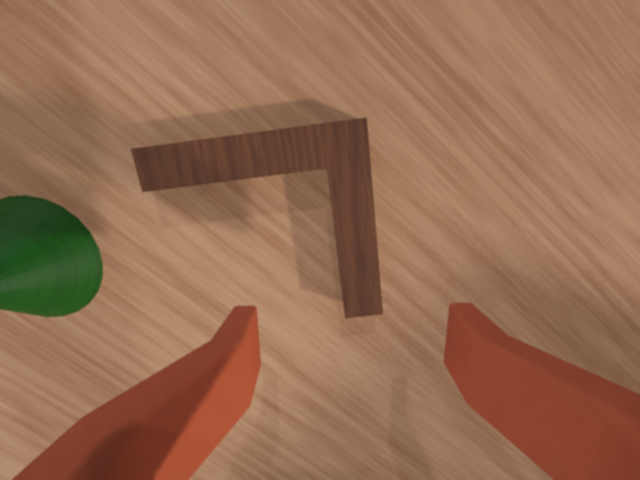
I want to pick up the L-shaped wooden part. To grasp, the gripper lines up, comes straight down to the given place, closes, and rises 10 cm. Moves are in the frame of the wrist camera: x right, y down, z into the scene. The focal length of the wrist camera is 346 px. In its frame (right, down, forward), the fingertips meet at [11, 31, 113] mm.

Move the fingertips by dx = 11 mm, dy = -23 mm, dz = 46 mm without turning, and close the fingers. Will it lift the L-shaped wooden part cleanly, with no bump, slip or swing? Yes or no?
Yes
